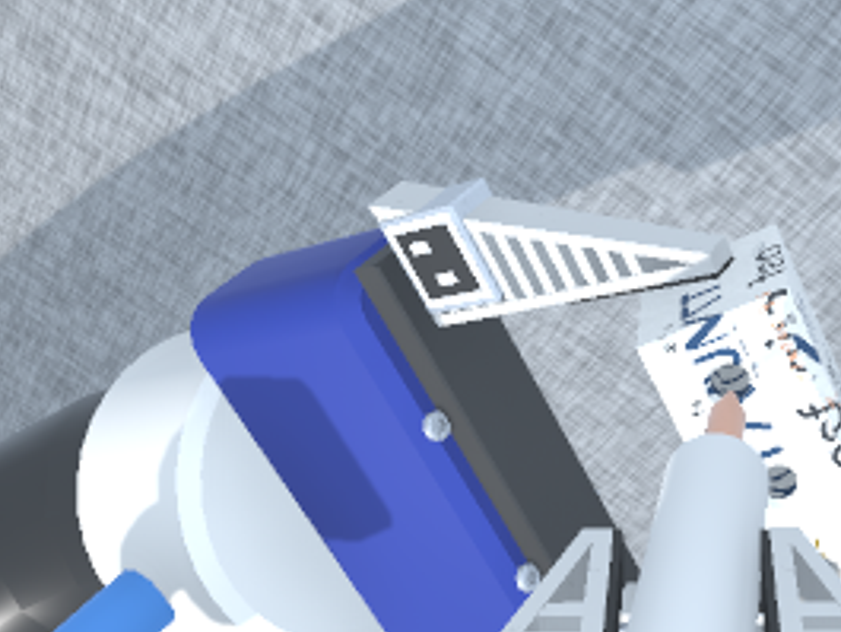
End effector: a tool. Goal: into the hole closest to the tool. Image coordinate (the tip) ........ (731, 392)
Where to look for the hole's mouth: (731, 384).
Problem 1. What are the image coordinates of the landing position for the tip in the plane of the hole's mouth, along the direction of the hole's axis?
(730, 384)

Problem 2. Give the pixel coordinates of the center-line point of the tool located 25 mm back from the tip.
(715, 489)

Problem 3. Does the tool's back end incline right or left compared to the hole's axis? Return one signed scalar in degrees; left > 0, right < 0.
6

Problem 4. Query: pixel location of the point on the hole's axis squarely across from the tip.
(731, 392)

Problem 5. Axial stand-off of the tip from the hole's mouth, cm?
0.2 cm

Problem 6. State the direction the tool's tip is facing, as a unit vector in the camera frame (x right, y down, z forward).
[0.11, -0.40, 0.91]

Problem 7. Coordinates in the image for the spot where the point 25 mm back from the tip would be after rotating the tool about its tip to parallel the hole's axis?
(738, 495)

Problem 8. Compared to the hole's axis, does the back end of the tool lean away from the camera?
no

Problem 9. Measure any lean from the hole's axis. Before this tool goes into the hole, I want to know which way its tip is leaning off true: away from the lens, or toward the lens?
Away from the lens
